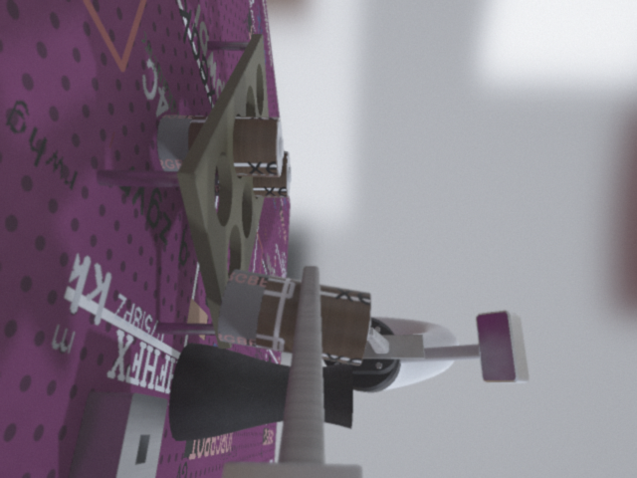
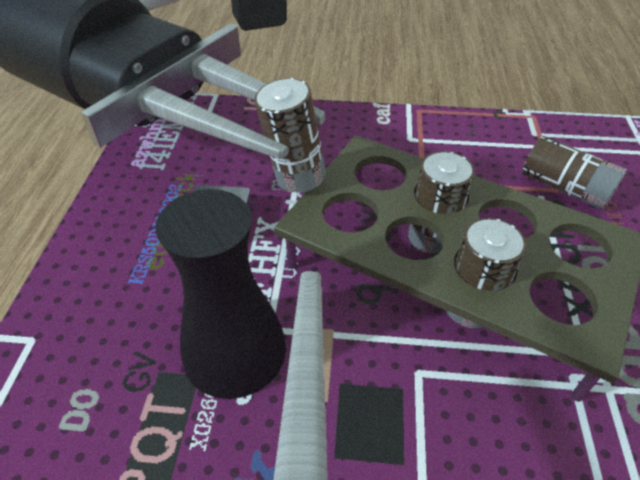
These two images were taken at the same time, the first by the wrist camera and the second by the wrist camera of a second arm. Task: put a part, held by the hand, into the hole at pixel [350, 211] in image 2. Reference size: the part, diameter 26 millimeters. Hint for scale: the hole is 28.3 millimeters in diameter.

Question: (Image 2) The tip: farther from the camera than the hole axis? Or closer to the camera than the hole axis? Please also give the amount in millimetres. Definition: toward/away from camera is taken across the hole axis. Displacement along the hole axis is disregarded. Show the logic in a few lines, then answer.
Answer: Image 2: tip at [301, 175], hole at [350, 211]
Image 1: tip at [228, 304], hole at [234, 257]
Let g be the gap along the axis, d the offset away from image 2's camera, and s the offset to the right in image 2
s ≈ -25.3 mm
In image 2 it looks 17.4 mm out along the axis: 0.71 g + 0.7 d + 0.05 s = 17.4
In image 1 it looks -1.8 mm out along the axis: 0.98 g - 0.2 d + 0.06 s = -1.8
Solving: g = 4.3 mm, d = 22.3 mm
So: Farther, 22.3 mm
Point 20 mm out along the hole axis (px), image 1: [281, 258]
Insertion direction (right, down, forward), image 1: [-1.00, -0.02, 0.01]
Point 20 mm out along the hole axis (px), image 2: [352, 181]
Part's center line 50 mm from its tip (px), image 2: [282, 94]
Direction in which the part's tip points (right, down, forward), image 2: [0.14, 0.64, 0.76]
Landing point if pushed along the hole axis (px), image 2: [301, 181]
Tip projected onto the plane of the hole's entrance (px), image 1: [216, 304]

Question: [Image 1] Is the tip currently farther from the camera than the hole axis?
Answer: No

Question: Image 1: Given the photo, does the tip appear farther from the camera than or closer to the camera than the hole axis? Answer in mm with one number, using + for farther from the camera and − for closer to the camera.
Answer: -28.0
